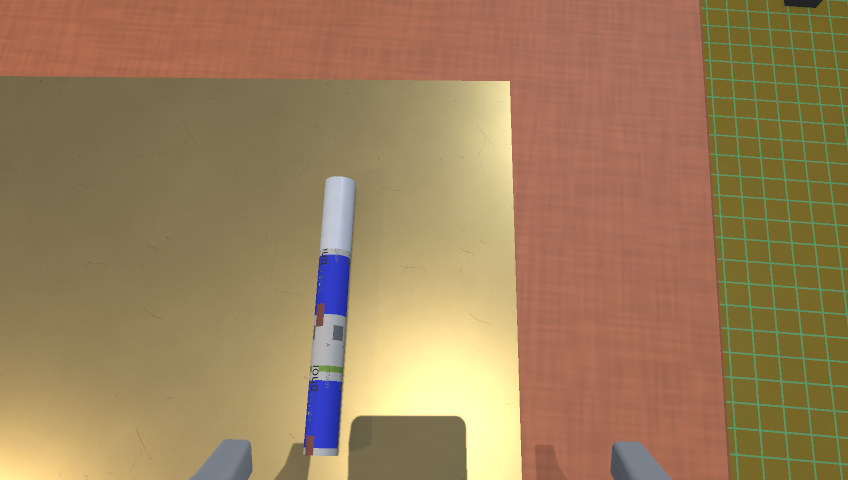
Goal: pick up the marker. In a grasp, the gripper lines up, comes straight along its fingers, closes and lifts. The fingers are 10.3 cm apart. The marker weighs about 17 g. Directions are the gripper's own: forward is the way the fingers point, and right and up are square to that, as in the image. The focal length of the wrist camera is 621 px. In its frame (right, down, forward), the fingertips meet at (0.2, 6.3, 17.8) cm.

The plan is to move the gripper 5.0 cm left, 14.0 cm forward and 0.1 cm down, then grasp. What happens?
It's held firmly, and lifts cleanly.

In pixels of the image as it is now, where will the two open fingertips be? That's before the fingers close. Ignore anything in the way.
(230, 307) and (432, 308)
